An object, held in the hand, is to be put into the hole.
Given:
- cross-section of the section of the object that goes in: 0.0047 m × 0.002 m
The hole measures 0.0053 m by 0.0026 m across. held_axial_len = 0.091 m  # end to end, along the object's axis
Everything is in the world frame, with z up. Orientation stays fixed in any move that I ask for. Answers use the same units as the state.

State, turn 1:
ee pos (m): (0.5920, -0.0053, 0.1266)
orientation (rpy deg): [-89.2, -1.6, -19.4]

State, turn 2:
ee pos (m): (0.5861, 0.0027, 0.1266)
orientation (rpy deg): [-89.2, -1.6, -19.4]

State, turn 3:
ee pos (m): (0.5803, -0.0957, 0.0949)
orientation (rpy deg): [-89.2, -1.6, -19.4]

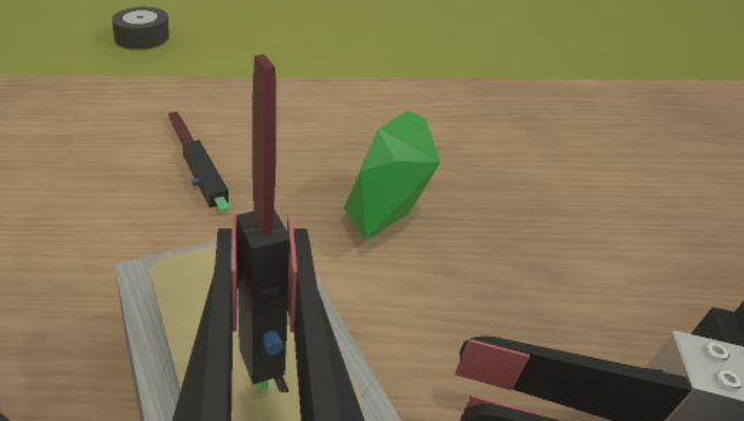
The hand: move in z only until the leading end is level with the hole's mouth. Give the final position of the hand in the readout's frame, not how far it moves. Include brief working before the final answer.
Now at (0.5803, -0.0957, 0.0949)
Move by (0.0000, 0.0000, -0.0014)
x: 0.5803 + 0.0000 = 0.5803
y: -0.0957 + 0.0000 = -0.0957
z: 0.0949 - 0.0014 = 0.0935
Final answer: (0.5803, -0.0957, 0.0935)
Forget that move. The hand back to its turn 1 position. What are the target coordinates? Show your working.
Now at (0.5803, -0.0957, 0.0949)
Move by (0.0117, 0.0904, 0.0317)
x: 0.5803 + 0.0117 = 0.5920
y: -0.0957 + 0.0904 = -0.0053
z: 0.0949 + 0.0317 = 0.1266
Final answer: (0.5920, -0.0053, 0.1266)
